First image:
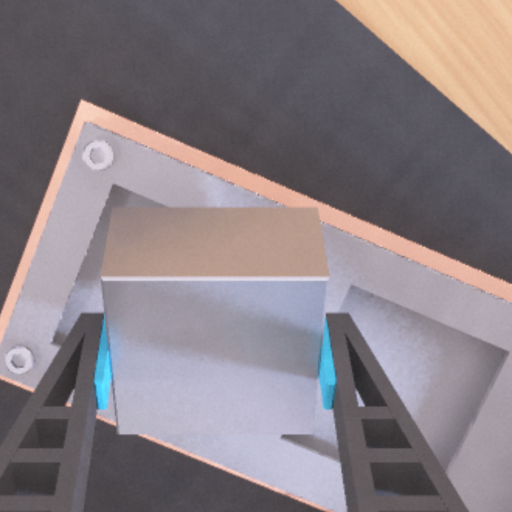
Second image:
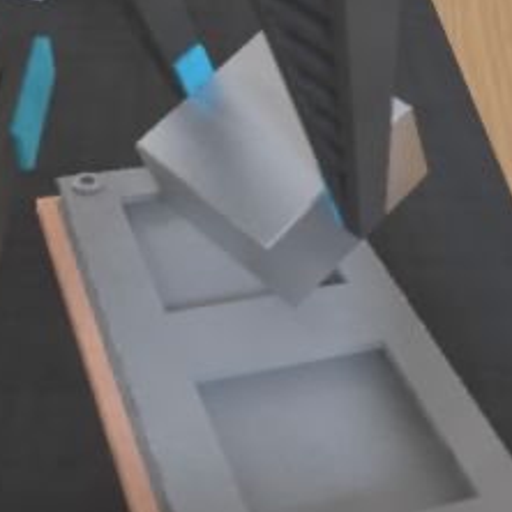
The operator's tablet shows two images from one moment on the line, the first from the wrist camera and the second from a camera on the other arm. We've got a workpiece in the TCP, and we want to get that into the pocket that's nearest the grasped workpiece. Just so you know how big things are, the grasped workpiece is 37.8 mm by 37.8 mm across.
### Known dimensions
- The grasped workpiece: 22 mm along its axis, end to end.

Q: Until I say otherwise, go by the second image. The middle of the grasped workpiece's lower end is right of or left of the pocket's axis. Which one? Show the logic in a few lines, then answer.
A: Leading end at (296, 190), pocket at (229, 238)
Gap along the axis ≈ 17.0 mm
Pushed straight in, it lands at (287, 257)
Its miss has a component of 60.0 px right
Scale that way ≈ 4.78 px/mm
Offset = 60.0 / 4.78 = 12.6 mm
Answer: right

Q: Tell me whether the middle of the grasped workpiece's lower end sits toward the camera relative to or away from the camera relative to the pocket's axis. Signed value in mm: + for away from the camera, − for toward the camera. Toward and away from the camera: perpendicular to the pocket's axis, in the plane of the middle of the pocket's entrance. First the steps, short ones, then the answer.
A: Leading end at (296, 190), pocket at (229, 238)
Gap along the axis ≈ 17.0 mm
Pushed straight in, it lands at (287, 257)
Its miss has a component of 12.6 px toward the camera
Scale that way ≈ 2.97 px/mm
Offset = 12.6 / 2.97 = 4.2 mm
Answer: -4.2

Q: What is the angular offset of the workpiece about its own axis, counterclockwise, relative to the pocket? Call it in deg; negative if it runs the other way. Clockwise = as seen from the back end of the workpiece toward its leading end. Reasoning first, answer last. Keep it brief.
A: Across its leading end, its midline runs from (231, 254) to (357, 130)
Matched to the pocket, that would run from (213, 230) to (378, 151)
So it's rolled about 22° counterclockwise
Answer: 22

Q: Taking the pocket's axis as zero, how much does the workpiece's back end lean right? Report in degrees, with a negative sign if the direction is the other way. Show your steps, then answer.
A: Leading end at (296, 190)
20 mm back along its center line: (272, 132)
If it were straight, that would be at (307, 106)
The difference has a component of 32.2 px left
At about 5.24 px/mm, that's 32.2 / 5.24 = 6.1 mm
Its back end leans asin(6.1 / 20) = 18° that way, so its leading end points right
Answer: -18

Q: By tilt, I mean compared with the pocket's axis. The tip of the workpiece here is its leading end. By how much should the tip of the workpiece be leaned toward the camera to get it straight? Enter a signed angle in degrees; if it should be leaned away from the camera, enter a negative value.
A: 22°

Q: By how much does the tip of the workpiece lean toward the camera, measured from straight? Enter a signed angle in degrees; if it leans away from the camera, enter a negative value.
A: -22°

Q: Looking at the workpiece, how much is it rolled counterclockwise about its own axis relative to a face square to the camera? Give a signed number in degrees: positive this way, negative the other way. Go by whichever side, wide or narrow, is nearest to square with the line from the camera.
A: 27
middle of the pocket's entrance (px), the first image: (162, 299)
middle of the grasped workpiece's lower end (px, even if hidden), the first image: (215, 287)
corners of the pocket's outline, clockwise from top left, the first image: (113, 183), (277, 253), (209, 409), (50, 344)
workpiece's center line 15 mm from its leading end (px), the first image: (215, 336)
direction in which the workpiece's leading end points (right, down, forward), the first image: [0.00, -0.64, 0.77]
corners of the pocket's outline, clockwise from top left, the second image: (118, 197), (282, 176), (348, 282), (165, 313)
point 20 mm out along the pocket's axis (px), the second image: (237, 159)
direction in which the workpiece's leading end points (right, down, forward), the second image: [0.23, 0.64, 0.73]
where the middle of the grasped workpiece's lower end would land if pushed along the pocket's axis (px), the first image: (217, 274)

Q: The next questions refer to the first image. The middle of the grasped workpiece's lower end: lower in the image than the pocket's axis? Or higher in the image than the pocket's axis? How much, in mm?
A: higher, 5.6 mm

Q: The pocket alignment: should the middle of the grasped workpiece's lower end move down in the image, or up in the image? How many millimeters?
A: down, 5.6 mm

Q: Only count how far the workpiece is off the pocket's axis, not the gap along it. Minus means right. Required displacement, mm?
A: 12.0 mm

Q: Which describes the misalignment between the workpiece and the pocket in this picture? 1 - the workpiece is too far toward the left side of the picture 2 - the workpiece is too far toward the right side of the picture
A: 2

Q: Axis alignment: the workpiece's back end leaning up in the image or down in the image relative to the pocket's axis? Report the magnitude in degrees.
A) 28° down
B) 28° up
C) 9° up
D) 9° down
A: A

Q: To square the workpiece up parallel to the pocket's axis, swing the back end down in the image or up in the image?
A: up
